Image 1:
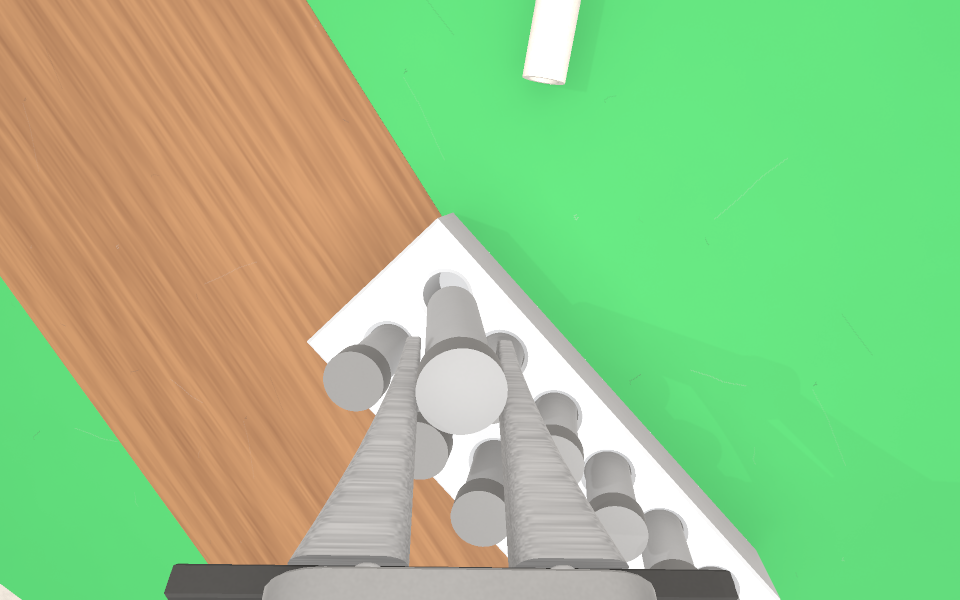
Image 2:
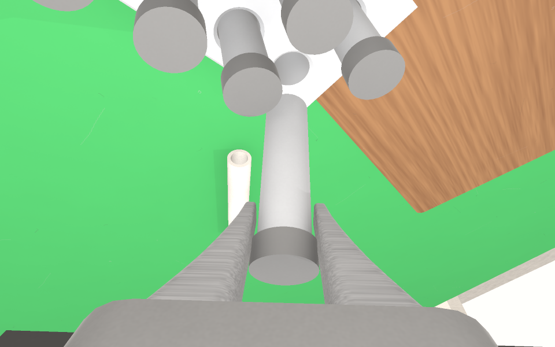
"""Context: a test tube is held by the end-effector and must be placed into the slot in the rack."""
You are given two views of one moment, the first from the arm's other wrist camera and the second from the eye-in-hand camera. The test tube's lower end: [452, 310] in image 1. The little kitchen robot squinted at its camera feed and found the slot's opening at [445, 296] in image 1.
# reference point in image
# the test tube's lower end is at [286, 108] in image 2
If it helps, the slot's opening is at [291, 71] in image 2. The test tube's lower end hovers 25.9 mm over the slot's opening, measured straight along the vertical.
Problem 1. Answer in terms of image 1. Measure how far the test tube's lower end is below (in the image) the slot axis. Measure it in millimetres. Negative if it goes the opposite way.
0
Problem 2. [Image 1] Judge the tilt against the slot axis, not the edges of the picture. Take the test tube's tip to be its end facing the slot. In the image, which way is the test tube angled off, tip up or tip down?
Tip up
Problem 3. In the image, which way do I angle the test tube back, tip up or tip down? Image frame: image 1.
Tip down
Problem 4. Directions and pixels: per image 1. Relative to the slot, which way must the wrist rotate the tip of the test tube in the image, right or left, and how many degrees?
Right, 12.1 degrees
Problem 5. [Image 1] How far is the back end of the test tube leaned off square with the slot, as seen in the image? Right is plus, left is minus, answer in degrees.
12.1°
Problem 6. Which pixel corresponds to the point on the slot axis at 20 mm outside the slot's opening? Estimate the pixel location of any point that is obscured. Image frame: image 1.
[434, 306]
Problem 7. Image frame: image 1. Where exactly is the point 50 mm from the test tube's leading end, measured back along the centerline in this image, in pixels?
[457, 355]
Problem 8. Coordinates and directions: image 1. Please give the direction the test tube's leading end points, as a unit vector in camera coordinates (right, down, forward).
[-0.07, -0.24, 0.97]
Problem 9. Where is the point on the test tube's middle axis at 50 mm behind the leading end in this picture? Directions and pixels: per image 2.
[285, 200]
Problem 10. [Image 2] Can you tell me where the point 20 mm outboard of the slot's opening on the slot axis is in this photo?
[300, 96]
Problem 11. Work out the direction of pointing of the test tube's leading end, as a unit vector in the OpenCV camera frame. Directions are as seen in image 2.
[0.03, -0.76, 0.64]
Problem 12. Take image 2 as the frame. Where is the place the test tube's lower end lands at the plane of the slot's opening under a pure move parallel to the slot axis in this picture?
[276, 74]
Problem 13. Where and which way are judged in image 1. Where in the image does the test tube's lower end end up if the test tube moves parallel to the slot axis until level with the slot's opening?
[464, 295]
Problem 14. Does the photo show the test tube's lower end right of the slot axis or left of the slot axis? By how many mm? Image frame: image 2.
Left, 7 mm
